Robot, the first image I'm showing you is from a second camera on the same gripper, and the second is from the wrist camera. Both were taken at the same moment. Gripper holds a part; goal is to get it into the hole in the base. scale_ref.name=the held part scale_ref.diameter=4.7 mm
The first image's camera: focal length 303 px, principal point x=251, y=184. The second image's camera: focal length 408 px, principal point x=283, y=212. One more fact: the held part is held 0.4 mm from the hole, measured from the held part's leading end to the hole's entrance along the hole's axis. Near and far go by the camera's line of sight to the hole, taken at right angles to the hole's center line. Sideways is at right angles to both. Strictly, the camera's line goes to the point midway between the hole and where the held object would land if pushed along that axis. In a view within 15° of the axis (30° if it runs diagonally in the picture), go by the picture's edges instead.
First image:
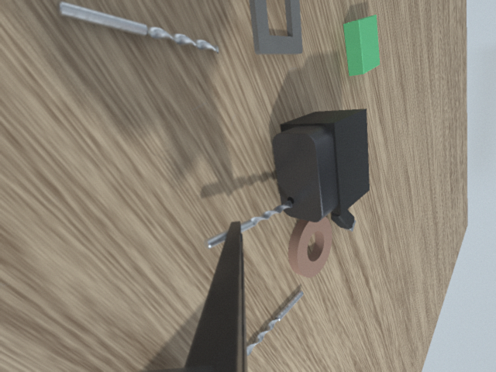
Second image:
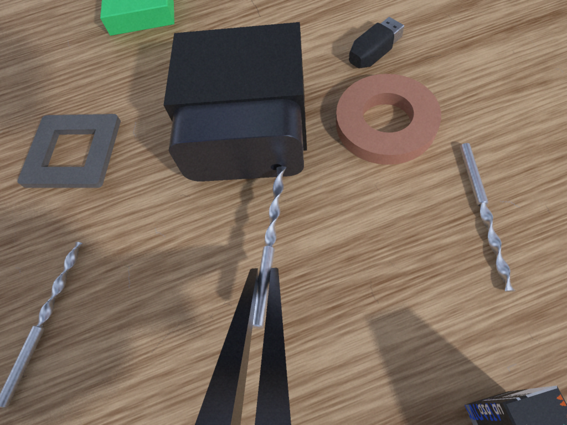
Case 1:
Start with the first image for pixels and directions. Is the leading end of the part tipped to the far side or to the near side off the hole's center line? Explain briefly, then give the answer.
If it were straight, the part would be seen about 45° from end-on
It's seen about 39° from end-on
Its tail end leans 45 - 39 = 6° to the near side, so its leading end points to the far side
Answer: Far side

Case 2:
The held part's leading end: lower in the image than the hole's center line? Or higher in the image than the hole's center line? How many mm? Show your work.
Leading end at x=290, y=204, hole at x=290, y=200
Gap along the axis ≈ 0.4 mm
Pushed straight in, it lands at x=290, y=203
Its miss has a component of 2.8 px toward the bottom of the picture
Scale that way ≈ 1.62 px/mm
Offset = 2.8 / 1.62 = 1.7 mm
Answer: Lower, 1.7 mm

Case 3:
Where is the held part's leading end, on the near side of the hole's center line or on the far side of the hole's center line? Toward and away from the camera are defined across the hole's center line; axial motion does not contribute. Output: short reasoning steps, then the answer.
The first image: leading end at x=290, y=204, hole at x=290, y=200
The second image: leading end at x=281, y=167, hole at x=276, y=167
Let g be the gap along the axis, d the offset away from the first image's camera, and s the offset downward in the first image
s ≈ 1.7 mm
In the first image it looks 1.3 mm out along the axis: 0.7 g + 0.71 d = 1.3
In the second image it looks 2.2 mm across the axis (right is positive): 0.65 d + 0.76 s = 2.2
Solving: g = 0.4 mm, d = 1.4 mm
Answer: Far side

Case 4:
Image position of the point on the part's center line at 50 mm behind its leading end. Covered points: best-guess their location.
x=234, y=231

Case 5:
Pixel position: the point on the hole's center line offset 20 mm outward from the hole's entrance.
x=270, y=213

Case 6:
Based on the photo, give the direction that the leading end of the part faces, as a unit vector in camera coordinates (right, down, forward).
[0.66, -0.23, 0.72]

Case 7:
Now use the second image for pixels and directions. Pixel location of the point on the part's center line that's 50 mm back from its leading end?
x=264, y=277

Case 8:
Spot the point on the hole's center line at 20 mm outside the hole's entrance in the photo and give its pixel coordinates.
x=276, y=208

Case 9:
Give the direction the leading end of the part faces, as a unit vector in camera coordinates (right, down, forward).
[0.12, -0.87, 0.47]

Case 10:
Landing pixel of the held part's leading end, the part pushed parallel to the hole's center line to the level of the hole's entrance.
x=281, y=166

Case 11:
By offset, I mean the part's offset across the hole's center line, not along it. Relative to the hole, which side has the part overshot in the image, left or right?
Right
